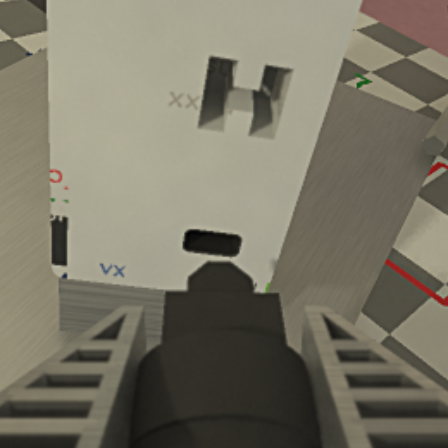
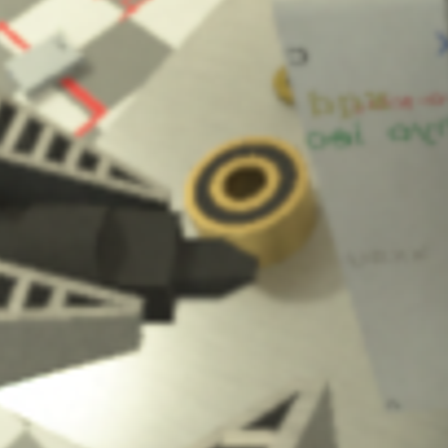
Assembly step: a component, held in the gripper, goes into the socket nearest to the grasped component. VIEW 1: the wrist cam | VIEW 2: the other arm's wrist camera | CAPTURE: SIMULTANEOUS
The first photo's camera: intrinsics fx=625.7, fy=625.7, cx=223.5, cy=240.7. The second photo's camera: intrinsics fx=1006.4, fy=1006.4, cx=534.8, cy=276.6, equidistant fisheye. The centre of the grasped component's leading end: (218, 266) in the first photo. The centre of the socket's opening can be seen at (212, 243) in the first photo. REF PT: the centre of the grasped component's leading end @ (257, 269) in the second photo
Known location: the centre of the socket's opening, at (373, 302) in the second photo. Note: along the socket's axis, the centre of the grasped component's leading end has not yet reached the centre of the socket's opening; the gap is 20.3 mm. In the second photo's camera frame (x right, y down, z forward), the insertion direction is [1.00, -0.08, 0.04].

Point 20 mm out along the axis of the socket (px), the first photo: (210, 309)
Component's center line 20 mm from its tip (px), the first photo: (221, 335)
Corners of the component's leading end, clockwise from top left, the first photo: (206, 260), (232, 261), (231, 271), (205, 271)
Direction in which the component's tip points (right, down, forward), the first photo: [-0.03, -0.54, 0.84]
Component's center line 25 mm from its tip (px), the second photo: (128, 266)
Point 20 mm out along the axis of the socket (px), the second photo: (274, 310)
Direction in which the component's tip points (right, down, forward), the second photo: [0.98, 0.03, 0.18]
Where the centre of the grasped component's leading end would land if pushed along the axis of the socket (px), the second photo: (363, 261)
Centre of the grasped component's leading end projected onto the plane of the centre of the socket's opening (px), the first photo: (219, 199)
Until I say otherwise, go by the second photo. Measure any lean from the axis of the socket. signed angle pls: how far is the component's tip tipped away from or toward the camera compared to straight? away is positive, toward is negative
+8°
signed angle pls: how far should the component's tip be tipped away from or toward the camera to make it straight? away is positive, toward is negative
-8°
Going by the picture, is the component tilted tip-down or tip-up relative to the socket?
tip-down
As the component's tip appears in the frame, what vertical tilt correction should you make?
Tip tilted up
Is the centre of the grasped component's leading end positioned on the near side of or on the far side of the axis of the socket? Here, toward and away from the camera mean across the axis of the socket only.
Near side
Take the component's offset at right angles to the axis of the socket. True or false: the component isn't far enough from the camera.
True
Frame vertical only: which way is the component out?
Toward the top
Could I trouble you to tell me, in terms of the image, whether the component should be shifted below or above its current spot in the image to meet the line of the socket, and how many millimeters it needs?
Below, 8.0 mm
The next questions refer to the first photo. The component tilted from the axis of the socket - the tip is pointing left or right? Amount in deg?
1° left
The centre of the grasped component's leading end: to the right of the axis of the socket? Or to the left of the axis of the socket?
Right
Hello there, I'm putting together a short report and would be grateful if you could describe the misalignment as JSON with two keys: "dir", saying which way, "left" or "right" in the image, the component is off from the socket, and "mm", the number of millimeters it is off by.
{"dir": "right", "mm": 1.5}
